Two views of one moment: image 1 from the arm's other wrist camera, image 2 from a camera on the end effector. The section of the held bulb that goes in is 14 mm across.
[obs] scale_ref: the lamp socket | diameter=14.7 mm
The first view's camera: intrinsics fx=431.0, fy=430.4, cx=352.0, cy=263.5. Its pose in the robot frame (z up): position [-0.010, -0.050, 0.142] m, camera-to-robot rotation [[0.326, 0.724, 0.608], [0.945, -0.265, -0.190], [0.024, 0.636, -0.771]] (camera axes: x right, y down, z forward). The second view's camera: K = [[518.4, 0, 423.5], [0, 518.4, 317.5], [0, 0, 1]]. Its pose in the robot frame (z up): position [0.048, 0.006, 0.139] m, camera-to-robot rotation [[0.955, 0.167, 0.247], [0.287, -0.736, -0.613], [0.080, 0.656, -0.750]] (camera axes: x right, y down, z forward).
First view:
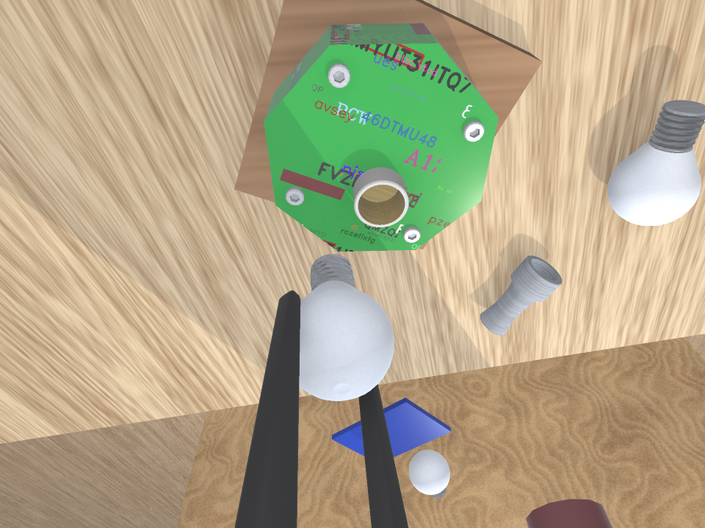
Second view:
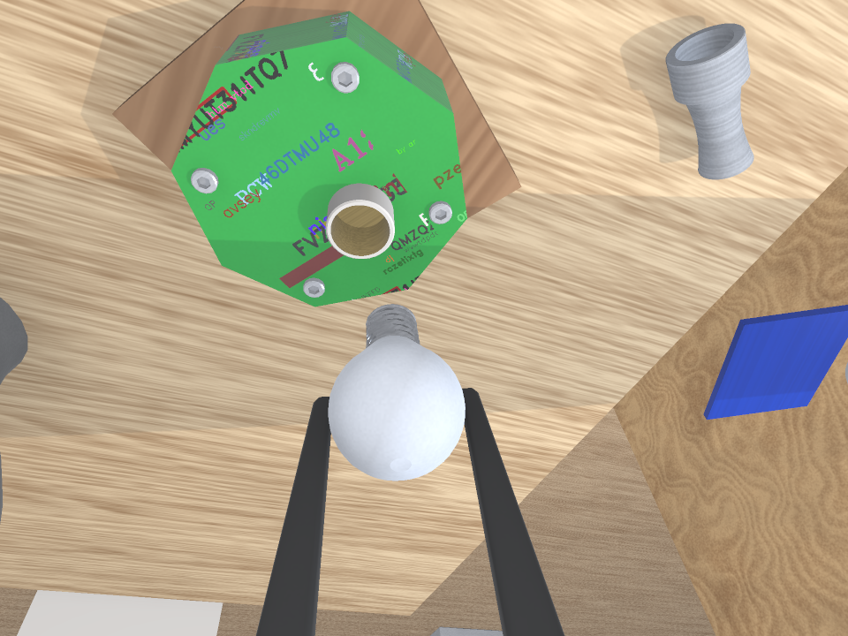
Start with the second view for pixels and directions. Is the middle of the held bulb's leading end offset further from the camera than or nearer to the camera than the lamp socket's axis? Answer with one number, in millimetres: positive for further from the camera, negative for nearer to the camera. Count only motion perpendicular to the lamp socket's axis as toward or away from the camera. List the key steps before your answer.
The second view: leading end at (391, 323), lamp socket at (360, 231)
The first view: leading end at (331, 269), lamp socket at (381, 205)
Let g be the gap along the axis, d the offset away from the second view's camera, and s the offset to the right in the second view
s ≈ 7.6 mm
In the second view it looks 24.2 mm out along the axis: 0.52 g + 0.85 d - 0.05 s = 24.2
In the first view it looks -19.0 mm across the axis (right is positive): -0.91 d + 0.4 s = -19.0
Solving: g = 7.7 mm, d = 24.2 mm
Answer: 24.2

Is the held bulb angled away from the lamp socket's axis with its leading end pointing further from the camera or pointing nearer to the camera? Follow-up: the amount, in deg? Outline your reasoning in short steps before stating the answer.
If it were straight, the held bulb would be seen about 42° from end-on
It's seen about 37° from end-on
Its back end leans 42 - 37 = 5° nearer to the camera, so its leading end points further from the camera
Answer: 5° further
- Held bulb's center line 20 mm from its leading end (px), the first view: (335, 312)
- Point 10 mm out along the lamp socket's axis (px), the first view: (384, 223)
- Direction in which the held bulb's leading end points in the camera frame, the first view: [-0.09, -0.60, 0.79]
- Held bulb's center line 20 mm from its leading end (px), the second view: (394, 373)
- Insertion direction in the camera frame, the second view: [-0.08, -0.66, 0.75]
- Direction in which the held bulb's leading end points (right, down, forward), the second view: [-0.09, -0.59, 0.80]
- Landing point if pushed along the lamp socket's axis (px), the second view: (390, 305)
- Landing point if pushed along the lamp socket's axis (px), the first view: (331, 255)

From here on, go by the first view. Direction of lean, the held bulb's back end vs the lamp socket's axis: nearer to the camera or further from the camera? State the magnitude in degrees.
2° nearer

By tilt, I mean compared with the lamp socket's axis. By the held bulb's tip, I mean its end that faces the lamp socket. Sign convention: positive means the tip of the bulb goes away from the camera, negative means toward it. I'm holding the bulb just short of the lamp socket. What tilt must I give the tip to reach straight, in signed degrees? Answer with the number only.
-2
